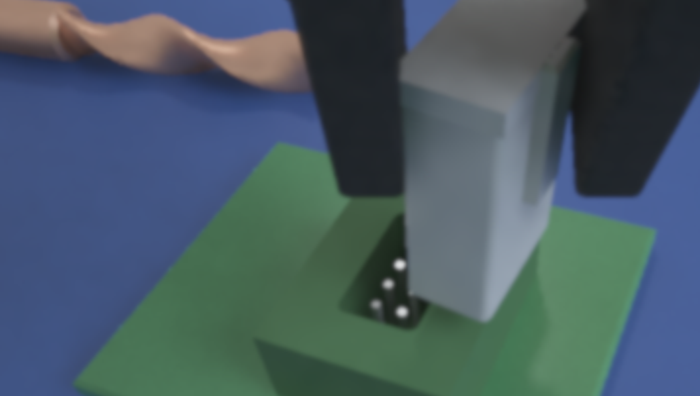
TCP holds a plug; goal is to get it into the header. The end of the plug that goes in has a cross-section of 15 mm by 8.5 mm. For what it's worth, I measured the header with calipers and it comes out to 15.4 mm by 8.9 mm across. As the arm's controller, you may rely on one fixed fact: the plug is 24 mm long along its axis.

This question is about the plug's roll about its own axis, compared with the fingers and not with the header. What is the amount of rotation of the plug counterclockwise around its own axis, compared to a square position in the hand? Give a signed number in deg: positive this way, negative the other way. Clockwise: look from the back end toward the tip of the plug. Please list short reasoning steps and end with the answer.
Across its tip, its midline runs from (442, 242) to (519, 271)
Square in the fingers, that would run from (437, 256) to (523, 256)
So it's rolled about 28° clockwise
Final answer: -28
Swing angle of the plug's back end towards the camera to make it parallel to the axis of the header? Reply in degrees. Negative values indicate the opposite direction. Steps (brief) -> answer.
If it were straight, the plug would be seen about 45° from end-on
It's seen about 43° from end-on
Its back end leans 45 - 43 = 2° closer to the camera, so its tip points farther from the camera
Final answer: -2
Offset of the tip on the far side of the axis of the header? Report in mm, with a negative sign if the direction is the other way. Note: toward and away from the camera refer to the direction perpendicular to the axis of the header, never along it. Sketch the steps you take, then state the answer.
Tip at (480, 256), header at (405, 267)
Gap along the axis ≈ 3.3 mm
Pushed straight in, it lands at (480, 279)
Its miss has a component of 17.2 px closer to the camera
Scale that way ≈ 7.06 px/mm
Offset = 17.2 / 7.06 = 2.4 mm
Final answer: -2.4
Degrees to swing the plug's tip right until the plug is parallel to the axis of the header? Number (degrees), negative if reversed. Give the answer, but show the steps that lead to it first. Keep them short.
Tip at (480, 256)
20 mm back along its center line: (493, 76)
If it were straight, that would be at (478, 72)
The difference has a component of 14.9 px right
At about 13.08 px/mm, that's 14.9 / 13.08 = 1.1 mm
Its back end leans asin(1.1 / 20) = 3° that way, so its tip points left
Final answer: 3
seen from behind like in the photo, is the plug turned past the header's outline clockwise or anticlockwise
clockwise
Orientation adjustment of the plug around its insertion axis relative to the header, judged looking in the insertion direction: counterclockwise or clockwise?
counterclockwise
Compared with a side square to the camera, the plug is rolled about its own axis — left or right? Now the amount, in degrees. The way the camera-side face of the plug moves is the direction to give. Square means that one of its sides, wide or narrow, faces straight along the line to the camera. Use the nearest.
23 degrees left
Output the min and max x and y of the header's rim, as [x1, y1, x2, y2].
[334, 211, 471, 333]
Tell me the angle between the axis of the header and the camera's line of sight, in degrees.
44
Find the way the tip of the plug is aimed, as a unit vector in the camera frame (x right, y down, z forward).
[0.00, 0.57, 0.82]
